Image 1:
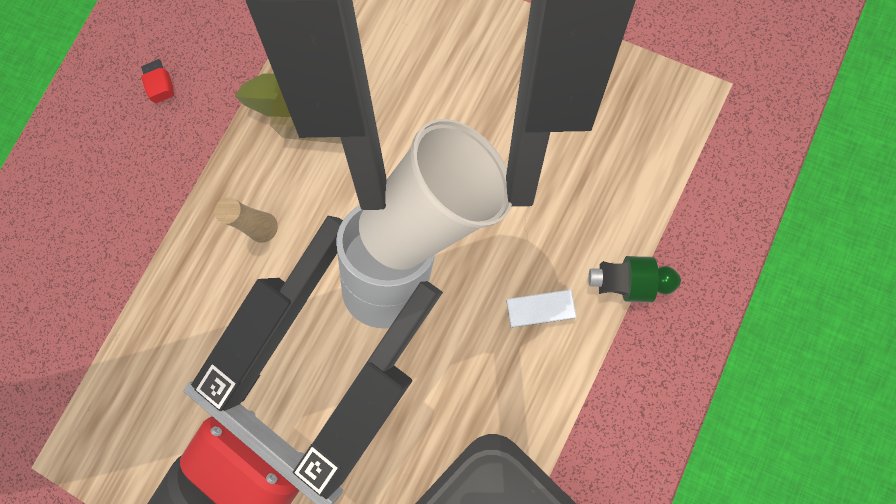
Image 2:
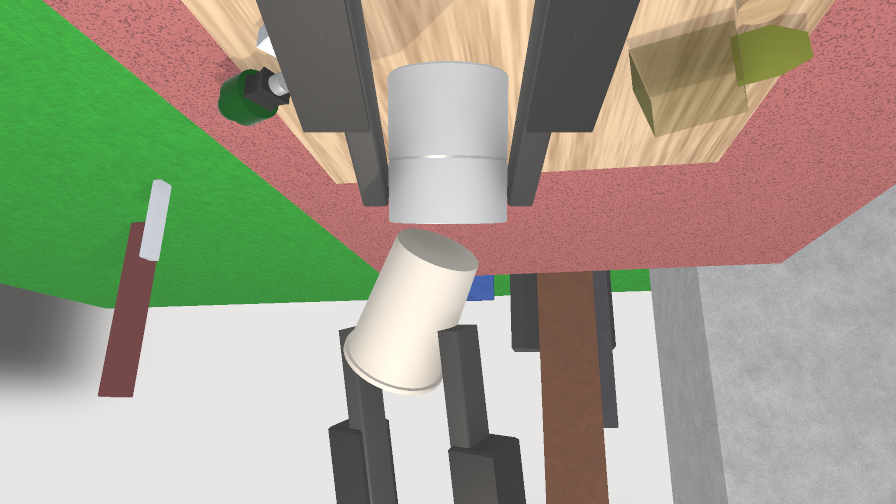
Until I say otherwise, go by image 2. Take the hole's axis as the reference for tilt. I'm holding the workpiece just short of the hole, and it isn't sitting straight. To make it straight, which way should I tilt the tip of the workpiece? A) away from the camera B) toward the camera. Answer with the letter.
A
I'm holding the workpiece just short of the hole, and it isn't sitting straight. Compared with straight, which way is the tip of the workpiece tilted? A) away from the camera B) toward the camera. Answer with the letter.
B
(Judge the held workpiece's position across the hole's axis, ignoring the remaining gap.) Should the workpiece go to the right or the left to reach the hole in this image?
The right
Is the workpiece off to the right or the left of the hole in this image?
The left
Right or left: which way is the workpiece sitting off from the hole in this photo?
left
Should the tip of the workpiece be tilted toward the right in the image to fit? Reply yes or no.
no
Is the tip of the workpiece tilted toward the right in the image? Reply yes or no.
yes
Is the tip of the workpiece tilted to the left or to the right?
The tip is tilted to the right.
